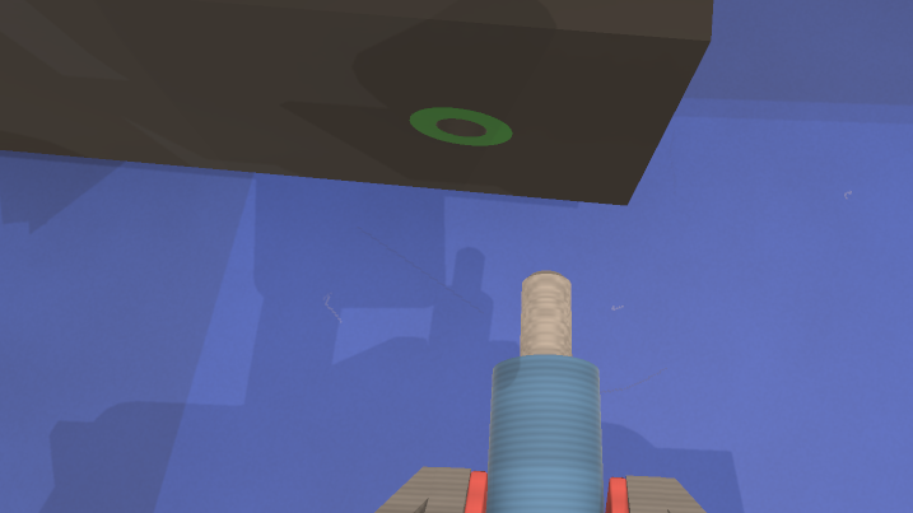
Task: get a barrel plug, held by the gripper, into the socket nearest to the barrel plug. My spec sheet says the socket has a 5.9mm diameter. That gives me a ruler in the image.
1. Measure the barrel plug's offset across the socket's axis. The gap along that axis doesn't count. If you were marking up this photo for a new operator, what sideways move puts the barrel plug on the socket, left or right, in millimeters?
Left, 11 mm

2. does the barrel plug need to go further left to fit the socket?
yes

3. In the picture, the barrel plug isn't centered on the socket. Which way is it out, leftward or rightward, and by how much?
Rightward, 11 mm

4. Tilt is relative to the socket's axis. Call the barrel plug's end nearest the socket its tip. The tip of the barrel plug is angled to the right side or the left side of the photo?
It is angled to the left side.

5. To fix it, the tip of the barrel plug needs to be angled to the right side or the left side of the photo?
It needs to be angled to the right side.

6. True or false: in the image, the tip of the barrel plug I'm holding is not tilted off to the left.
False

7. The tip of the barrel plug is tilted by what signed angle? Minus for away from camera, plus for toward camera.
-21.0°

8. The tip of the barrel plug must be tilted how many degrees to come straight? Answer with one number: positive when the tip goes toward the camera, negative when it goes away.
+21.0°

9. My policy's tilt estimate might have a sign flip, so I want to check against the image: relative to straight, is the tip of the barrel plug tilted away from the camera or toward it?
The tip is tilted away from the camera.
